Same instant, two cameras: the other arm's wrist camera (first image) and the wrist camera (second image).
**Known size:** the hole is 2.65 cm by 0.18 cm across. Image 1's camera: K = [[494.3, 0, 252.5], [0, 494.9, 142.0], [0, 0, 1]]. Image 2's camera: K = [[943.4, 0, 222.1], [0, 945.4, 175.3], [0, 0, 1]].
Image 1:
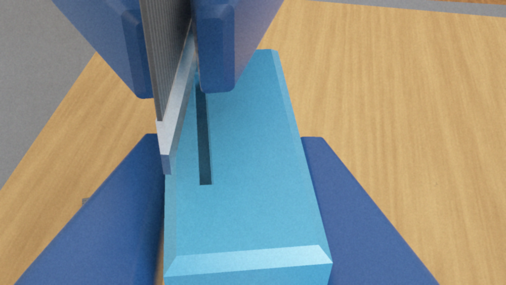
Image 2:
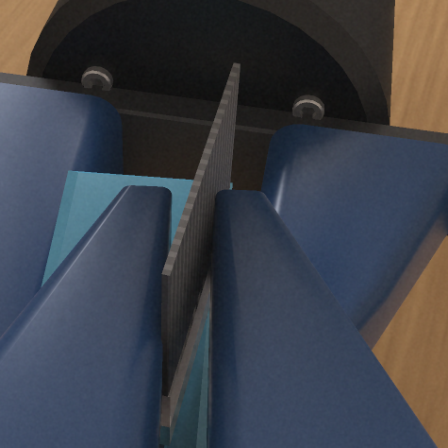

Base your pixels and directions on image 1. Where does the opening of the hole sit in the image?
(202, 121)

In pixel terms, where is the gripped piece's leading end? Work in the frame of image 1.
(182, 113)

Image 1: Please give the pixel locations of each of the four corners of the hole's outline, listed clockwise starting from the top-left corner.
(194, 73), (204, 72), (211, 183), (199, 183)

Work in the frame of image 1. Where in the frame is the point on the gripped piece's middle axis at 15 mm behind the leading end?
(173, 31)

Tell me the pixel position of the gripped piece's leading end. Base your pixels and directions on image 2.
(195, 338)

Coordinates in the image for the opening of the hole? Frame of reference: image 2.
(167, 347)

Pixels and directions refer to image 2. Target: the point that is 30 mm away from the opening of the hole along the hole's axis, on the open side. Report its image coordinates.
(167, 164)

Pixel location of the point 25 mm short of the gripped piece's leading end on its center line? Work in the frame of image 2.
(203, 188)

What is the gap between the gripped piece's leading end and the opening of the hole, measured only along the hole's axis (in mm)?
2.0 mm

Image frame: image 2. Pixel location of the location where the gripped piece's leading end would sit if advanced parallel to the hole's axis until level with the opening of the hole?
(195, 348)

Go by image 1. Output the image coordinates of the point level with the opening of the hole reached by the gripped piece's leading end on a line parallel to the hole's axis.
(182, 123)

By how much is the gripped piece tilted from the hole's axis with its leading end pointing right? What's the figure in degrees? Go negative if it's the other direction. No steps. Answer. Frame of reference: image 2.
0

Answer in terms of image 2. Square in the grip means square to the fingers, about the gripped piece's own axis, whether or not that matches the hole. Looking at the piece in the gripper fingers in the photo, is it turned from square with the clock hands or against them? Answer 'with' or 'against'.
with

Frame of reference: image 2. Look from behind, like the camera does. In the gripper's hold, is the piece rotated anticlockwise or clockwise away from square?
It's rotated clockwise by 12 degrees.

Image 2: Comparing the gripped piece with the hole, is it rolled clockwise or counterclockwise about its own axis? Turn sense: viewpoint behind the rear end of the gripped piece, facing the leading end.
clockwise

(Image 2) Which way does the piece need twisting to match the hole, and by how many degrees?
Counterclockwise, 10°

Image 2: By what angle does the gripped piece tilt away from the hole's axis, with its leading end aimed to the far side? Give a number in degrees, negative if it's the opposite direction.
0
